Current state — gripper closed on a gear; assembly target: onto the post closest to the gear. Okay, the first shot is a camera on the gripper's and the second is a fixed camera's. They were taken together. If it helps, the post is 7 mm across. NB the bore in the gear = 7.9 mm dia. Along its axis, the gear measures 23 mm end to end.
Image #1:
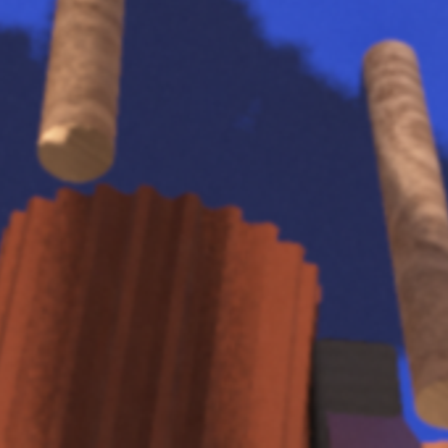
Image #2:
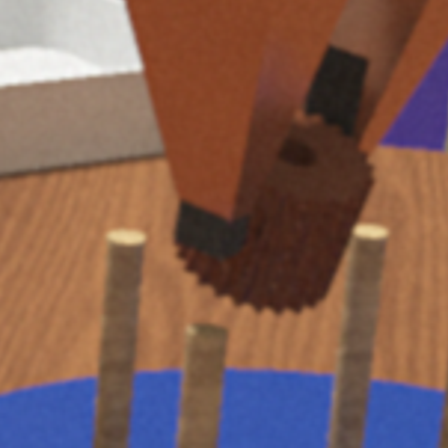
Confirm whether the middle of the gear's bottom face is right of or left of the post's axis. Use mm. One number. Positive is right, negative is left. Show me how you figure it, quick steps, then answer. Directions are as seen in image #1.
Leading end at (159, 264), post at (75, 153)
Gap along the axis ≈ 10.7 mm
Pushed straight on, it lands at (161, 179)
Its miss has a component of 87.5 px right
Scale that way ≈ 10.84 px/mm
Offset = 87.5 / 10.84 = 8.1 mm
Final answer: 8.1
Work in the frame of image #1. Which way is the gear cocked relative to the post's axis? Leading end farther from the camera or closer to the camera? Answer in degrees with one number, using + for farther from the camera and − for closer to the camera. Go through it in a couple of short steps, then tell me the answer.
Leading end at (159, 264)
10 mm back along its center line: (142, 375)
If it were straight, that would be at (157, 354)
The difference has a component of 28.3 px farther from the camera
At about 8.53 px/mm, that's 28.3 / 8.53 = 3.3 mm
Its back end leans asin(3.3 / 10) = 19° that way, so its leading end points closer to the camera
Final answer: -19
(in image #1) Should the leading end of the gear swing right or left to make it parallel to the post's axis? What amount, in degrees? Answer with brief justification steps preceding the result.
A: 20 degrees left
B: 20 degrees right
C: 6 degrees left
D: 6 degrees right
Leading end at (159, 264)
10 mm back along its center line: (142, 375)
If it were straight, that would be at (157, 354)
The difference has a component of 12.7 px left
At about 12.28 px/mm, that's 12.7 / 12.28 = 1.0 mm
Its back end leans asin(1.0 / 10) = 6° that way, so its leading end points right
Final answer: C
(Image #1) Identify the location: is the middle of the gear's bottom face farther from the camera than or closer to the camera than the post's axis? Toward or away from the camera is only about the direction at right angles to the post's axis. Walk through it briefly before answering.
Image #1: leading end at (159, 264), post at (75, 153)
Image #2: leading end at (251, 262), post at (207, 330)
Let g be the gap along the axis, d the offset away from image #1's camera, and s the offset to the right in image #1
s ≈ 8.1 mm
In image #1 it looks 8.6 mm out along the axis: 0.66 g + 0.75 d - 0.03 s = 8.6
In image #2 it looks 11.9 mm out along the axis: 0.94 g - 0.19 d + 0.29 s = 11.9
Solving: g = 10.6 mm, d = 2.4 mm
Final answer: farther
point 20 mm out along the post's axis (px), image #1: (59, 319)
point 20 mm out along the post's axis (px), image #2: (217, 216)
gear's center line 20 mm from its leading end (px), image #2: (289, 167)
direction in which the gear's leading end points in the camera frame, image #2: [-0.25, 0.79, 0.56]
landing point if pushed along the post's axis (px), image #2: (246, 322)
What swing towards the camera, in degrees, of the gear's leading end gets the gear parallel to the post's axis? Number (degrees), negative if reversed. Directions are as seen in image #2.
16
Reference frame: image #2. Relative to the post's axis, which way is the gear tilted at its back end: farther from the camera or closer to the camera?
closer
